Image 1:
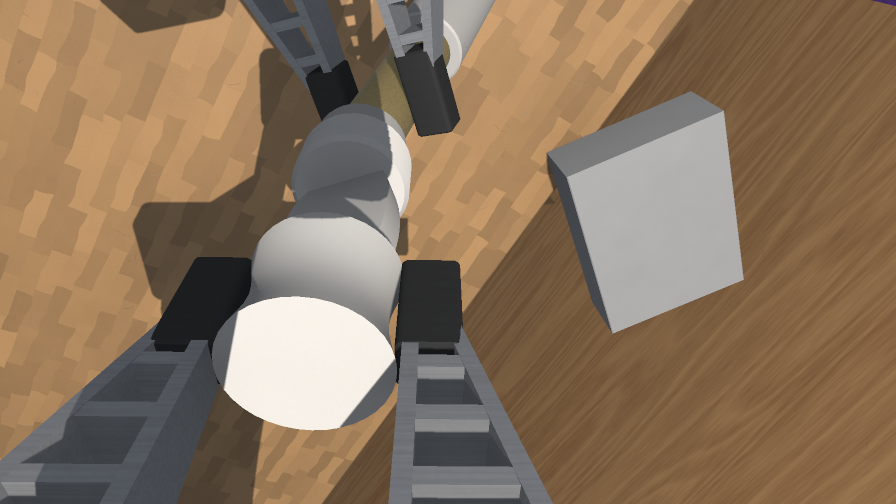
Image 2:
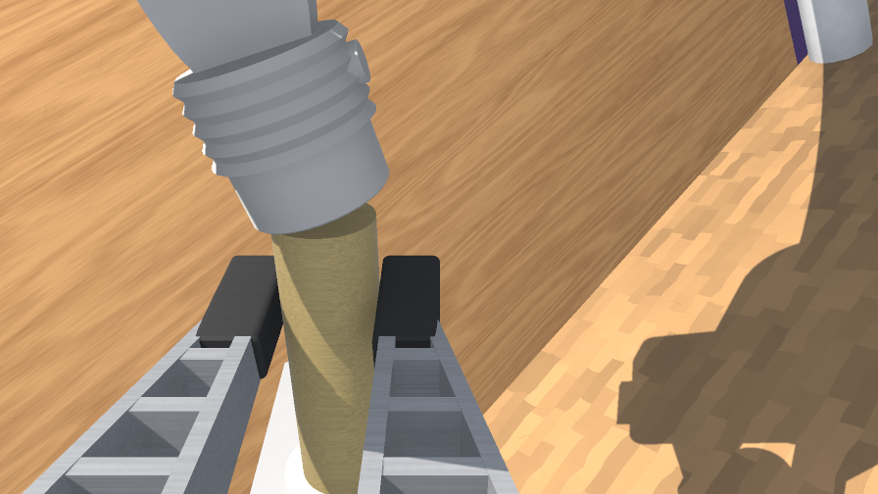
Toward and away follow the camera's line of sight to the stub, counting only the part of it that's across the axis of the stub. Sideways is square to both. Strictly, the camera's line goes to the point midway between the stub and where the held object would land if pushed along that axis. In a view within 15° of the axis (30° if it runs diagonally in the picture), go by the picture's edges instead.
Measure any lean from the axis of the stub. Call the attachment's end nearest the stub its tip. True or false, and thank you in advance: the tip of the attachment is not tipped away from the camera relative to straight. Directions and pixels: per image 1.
False

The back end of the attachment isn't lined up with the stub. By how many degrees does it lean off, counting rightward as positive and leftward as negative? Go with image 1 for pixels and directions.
+8°

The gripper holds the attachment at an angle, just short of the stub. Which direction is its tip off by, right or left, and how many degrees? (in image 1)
Left, 8 degrees
